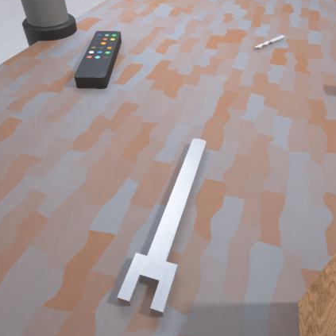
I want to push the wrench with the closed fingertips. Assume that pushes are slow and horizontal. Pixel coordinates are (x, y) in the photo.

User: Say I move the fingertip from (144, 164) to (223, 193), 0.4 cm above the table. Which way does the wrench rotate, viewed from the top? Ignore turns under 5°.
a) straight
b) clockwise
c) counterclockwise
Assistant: b
